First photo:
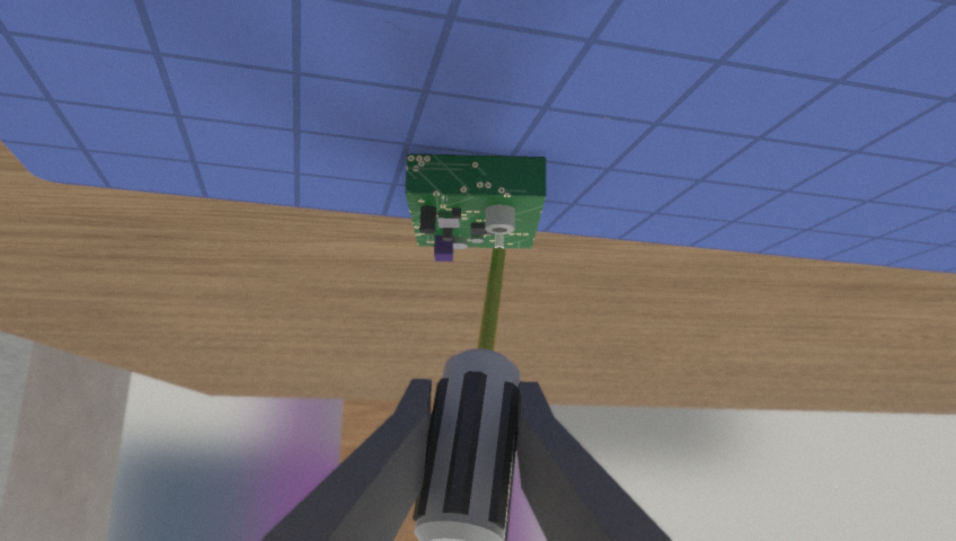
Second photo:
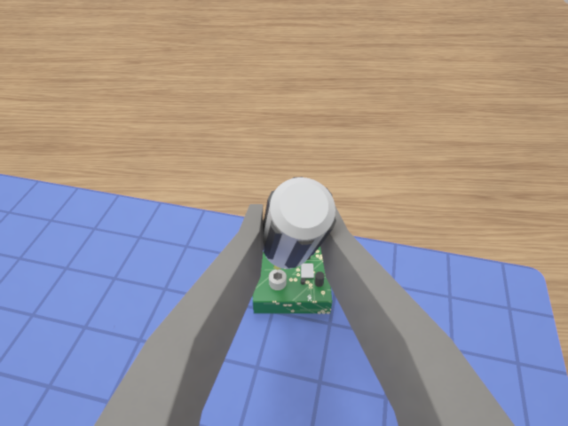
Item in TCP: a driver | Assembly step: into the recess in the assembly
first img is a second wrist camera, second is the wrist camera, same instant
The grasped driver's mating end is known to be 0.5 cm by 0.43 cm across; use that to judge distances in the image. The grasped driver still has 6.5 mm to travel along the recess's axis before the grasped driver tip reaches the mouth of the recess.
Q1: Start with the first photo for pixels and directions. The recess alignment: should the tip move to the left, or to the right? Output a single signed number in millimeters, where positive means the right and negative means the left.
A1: 0
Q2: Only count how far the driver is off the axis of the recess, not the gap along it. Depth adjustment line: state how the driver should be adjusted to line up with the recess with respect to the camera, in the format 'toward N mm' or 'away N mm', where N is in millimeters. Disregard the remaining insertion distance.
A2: toward 2 mm
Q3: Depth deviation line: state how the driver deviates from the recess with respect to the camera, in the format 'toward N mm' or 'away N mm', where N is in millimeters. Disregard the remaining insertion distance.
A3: away 2 mm
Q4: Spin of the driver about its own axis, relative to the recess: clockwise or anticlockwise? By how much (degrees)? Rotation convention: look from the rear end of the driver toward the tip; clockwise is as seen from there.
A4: Unclear from this view: somewhere between 18° clockwise and 13° anticlockwise. I'd look again from closer, or from another side.
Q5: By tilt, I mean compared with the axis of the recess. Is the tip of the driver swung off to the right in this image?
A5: Yes.
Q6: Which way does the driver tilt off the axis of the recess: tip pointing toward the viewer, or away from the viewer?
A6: Away
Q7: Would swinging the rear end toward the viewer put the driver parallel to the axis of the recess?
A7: No
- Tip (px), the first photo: [499, 251]
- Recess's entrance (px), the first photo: [499, 230]
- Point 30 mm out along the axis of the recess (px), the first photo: [498, 319]
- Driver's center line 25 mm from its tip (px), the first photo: [490, 312]
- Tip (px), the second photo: [277, 266]
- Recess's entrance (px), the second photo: [277, 276]
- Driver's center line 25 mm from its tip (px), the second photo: [282, 255]
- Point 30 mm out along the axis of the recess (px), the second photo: [276, 242]
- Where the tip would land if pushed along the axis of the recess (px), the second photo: [277, 272]
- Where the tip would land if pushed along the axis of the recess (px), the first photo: [499, 232]
